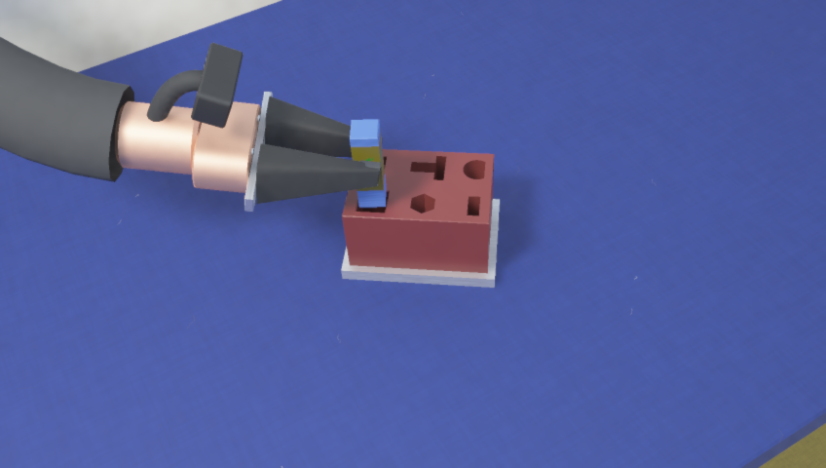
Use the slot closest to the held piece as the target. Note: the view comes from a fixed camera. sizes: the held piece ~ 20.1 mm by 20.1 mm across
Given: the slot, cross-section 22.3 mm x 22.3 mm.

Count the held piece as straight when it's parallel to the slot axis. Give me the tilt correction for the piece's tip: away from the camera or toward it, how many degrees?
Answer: Toward the camera, 2.1°
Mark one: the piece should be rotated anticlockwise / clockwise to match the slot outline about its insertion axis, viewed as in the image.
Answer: clockwise
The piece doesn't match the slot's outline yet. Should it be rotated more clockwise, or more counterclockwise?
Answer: It should be rotated more clockwise.
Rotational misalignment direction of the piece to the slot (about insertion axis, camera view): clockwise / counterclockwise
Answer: counterclockwise
